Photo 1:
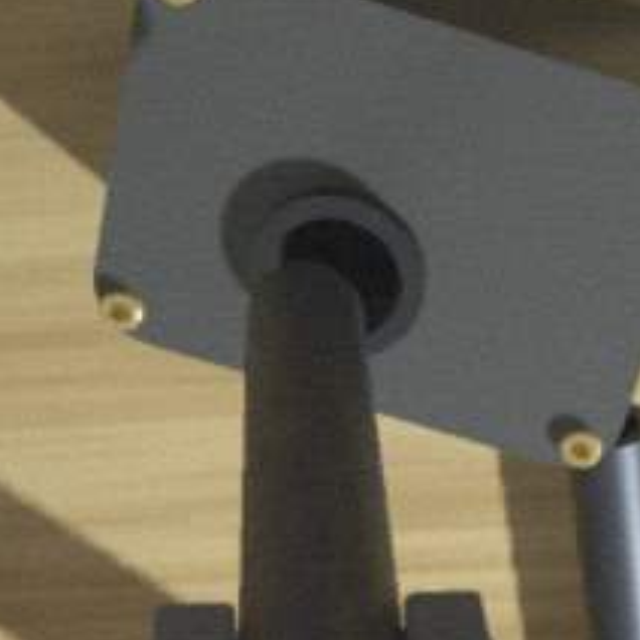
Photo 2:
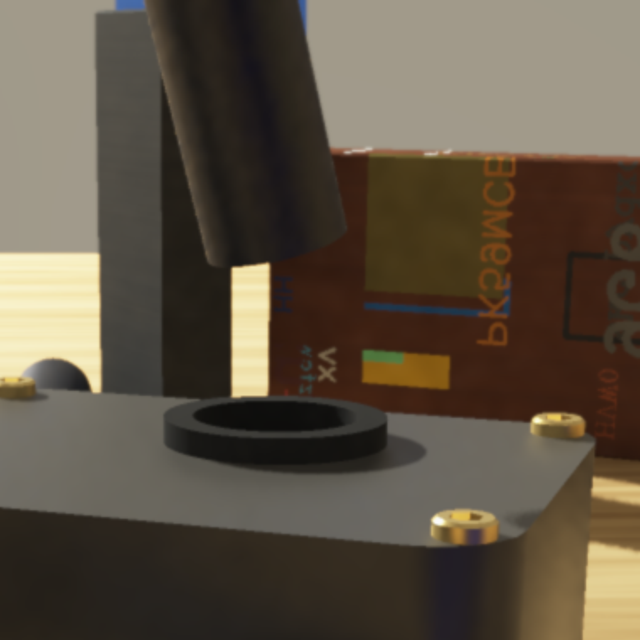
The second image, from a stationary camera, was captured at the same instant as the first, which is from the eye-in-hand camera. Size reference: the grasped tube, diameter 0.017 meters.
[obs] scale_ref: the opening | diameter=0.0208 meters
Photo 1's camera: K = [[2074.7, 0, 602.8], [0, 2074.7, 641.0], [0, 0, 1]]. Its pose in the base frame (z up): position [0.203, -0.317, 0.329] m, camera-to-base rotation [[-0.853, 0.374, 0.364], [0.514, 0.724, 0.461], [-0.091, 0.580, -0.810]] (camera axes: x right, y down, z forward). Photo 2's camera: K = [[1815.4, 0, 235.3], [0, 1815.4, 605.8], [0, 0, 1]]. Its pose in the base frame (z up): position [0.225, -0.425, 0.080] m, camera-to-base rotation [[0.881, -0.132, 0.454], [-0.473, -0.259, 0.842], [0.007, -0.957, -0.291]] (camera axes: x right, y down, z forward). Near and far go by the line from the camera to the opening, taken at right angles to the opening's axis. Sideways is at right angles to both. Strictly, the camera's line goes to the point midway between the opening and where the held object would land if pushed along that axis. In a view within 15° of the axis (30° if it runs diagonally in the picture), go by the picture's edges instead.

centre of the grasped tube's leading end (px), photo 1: [305, 317]
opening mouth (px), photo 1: [335, 279]
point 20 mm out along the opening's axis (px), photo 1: [309, 338]
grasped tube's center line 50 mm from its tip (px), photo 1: [311, 444]
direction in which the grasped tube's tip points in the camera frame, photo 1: [-0.14, -0.46, 0.88]
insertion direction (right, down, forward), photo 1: [0.09, -0.58, 0.81]
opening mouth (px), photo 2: [275, 415]
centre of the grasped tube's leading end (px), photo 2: [277, 244]
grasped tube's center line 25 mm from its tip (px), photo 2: [228, 31]
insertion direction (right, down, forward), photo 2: [-0.01, 0.96, 0.29]
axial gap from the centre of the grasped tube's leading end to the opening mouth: 21.5 mm
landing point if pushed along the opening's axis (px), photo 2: [274, 422]
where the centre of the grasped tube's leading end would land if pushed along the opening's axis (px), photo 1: [333, 254]
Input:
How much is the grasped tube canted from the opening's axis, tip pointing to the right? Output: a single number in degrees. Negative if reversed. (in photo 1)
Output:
-8
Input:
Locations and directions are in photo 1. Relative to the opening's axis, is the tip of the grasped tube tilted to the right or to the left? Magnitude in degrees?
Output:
left, 8 degrees
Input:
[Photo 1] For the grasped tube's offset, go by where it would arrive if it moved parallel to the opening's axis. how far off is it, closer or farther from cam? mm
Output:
closer, 3.8 mm
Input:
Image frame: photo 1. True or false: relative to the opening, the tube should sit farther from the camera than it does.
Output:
True
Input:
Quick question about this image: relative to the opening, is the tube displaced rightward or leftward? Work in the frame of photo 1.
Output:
It's displaced leftward.
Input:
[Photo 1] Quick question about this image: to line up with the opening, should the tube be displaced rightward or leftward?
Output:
It should be displaced rightward.
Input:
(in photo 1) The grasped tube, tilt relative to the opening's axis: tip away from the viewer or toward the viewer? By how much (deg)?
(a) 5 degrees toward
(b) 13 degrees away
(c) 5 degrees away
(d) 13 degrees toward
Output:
b
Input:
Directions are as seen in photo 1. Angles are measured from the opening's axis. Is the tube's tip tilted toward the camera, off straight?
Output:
No.
